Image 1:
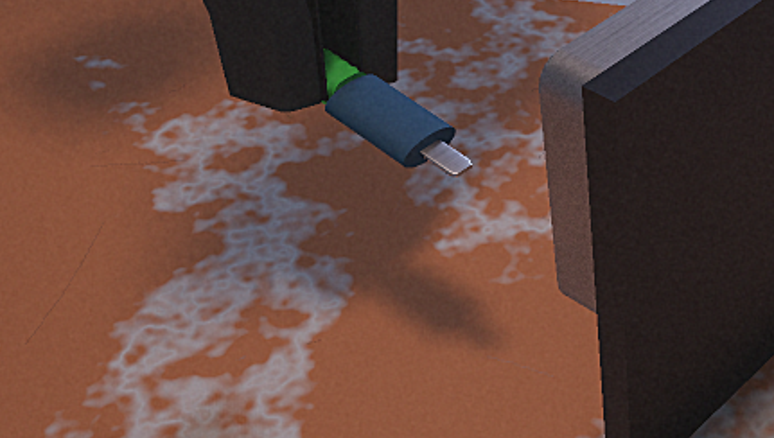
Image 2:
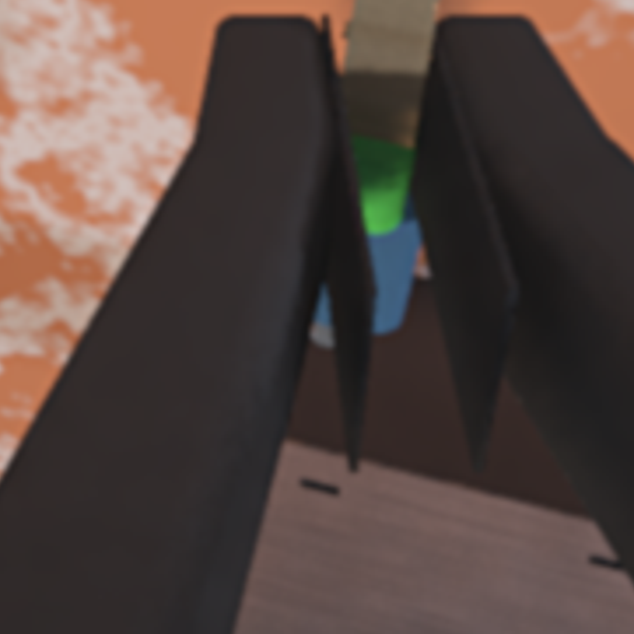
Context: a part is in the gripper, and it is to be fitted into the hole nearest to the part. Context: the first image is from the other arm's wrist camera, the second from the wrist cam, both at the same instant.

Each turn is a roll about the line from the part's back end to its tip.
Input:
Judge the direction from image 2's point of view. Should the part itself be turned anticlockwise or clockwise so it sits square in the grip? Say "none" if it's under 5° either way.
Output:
anticlockwise
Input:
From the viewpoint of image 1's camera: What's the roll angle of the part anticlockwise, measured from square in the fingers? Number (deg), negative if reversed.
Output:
15.6
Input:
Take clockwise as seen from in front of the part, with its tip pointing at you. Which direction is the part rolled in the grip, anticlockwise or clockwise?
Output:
anticlockwise
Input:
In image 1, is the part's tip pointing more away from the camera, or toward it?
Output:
toward
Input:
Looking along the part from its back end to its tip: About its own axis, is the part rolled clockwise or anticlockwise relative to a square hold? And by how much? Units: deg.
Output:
clockwise, 15.6°
